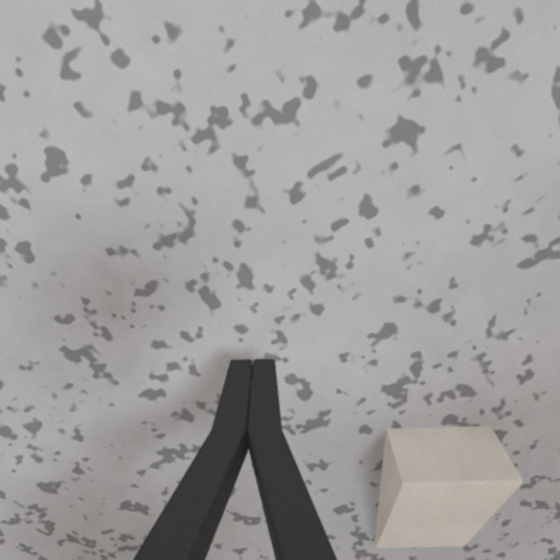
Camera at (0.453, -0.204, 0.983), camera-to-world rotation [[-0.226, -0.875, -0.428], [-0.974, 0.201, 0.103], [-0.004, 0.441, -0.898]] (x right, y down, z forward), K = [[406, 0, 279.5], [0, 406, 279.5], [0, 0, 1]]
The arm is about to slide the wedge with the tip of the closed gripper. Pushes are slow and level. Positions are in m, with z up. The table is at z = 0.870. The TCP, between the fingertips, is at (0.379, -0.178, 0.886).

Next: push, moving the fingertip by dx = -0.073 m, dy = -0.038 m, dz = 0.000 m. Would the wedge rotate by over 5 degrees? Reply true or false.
false

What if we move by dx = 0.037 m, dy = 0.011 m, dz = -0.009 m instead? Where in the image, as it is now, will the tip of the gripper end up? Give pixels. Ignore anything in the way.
(185, 256)

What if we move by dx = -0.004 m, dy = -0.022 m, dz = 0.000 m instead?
(329, 368)

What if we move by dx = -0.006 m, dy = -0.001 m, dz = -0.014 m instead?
(264, 358)

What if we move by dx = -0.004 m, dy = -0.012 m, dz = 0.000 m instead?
(295, 373)

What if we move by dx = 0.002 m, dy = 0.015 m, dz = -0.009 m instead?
(208, 356)
